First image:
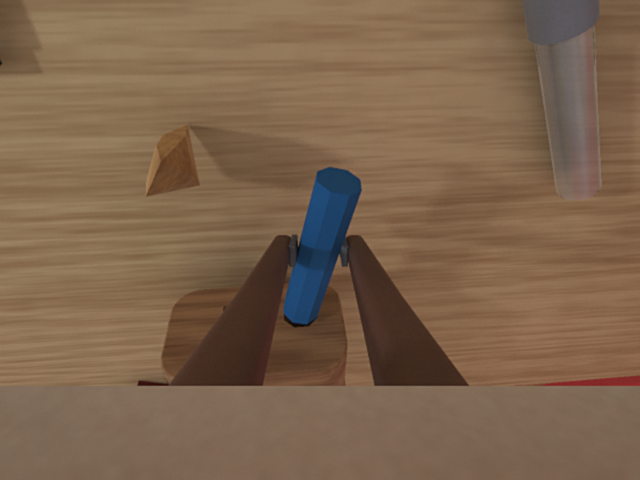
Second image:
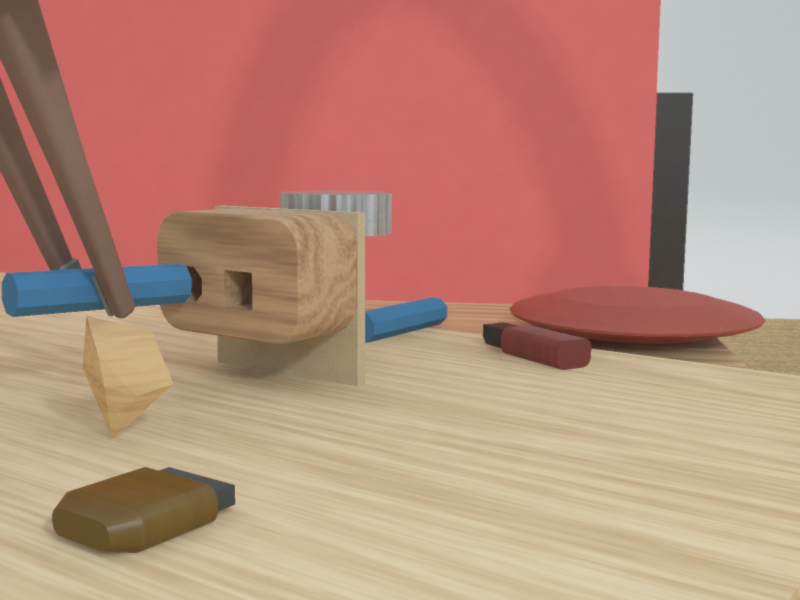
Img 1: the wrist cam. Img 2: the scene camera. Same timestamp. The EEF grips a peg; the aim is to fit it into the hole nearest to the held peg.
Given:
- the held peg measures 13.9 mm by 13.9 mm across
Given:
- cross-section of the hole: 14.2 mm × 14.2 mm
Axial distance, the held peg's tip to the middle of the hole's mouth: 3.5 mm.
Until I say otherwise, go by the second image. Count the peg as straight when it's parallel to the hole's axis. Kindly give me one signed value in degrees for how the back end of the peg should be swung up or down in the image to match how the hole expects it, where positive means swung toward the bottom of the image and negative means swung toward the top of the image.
+3°
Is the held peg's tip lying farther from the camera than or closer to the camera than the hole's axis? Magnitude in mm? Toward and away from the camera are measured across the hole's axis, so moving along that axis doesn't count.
Closer, 0.1 mm
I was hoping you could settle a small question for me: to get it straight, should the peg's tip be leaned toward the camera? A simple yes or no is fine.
No
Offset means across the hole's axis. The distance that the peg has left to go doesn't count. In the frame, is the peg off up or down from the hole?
up
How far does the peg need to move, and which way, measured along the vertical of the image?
1.0 mm toward the bottom
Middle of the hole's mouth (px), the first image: (300, 313)
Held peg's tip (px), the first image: (300, 309)
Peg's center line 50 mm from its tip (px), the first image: (328, 216)
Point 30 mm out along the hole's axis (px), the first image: (297, 262)
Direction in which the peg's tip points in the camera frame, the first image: [-0.21, 0.71, 0.67]
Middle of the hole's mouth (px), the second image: (188, 284)
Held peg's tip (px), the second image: (181, 283)
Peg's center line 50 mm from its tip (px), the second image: (52, 292)
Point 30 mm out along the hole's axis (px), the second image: (125, 293)
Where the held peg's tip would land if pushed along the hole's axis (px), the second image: (188, 282)
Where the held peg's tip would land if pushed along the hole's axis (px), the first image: (300, 314)
